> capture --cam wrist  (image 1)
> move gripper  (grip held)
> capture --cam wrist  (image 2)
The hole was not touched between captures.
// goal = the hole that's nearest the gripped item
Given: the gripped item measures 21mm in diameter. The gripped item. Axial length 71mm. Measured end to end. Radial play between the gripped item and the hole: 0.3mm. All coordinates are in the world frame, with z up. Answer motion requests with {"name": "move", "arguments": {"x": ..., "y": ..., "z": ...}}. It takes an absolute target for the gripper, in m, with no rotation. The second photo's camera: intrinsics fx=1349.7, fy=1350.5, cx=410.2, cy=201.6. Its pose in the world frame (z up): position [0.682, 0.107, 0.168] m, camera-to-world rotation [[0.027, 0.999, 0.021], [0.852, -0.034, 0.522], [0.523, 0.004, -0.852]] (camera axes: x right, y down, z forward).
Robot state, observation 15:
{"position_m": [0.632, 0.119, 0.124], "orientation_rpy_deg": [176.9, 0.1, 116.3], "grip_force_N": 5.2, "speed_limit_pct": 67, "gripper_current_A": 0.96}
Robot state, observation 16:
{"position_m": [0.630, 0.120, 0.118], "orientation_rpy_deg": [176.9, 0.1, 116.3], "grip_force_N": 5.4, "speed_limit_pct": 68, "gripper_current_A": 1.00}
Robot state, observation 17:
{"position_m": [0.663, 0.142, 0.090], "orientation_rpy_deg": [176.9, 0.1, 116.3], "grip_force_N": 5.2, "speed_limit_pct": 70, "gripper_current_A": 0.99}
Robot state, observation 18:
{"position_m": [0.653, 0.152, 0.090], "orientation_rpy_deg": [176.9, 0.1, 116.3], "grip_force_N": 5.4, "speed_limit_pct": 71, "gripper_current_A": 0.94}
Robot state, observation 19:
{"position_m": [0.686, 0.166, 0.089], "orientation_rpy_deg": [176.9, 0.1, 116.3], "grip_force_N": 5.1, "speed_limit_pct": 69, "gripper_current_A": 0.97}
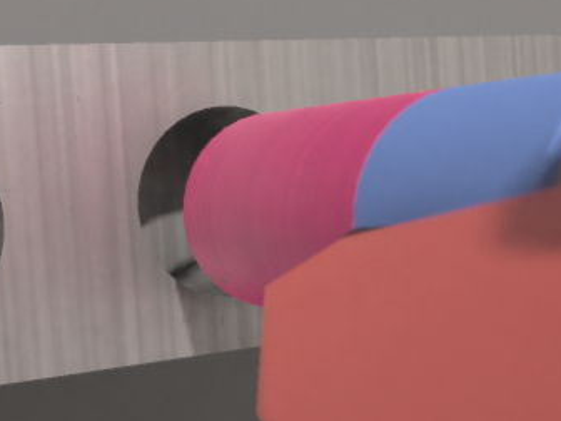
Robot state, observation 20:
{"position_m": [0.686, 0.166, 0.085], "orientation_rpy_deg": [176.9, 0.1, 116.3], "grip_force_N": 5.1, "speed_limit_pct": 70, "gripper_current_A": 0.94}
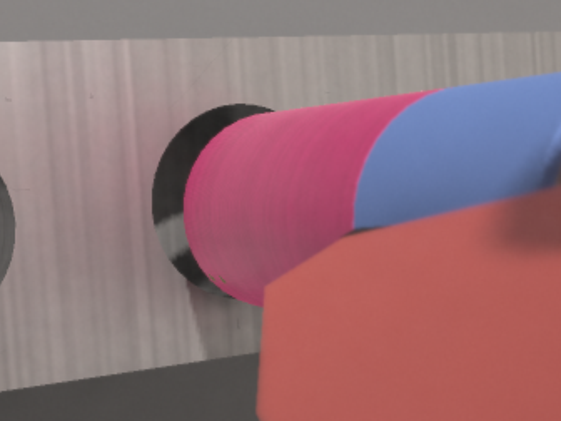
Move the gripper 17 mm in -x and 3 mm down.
{"name": "move", "arguments": {"x": 0.669, "y": 0.166, "z": 0.082}}
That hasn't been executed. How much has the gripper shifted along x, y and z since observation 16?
[0.056, 0.046, -0.033]
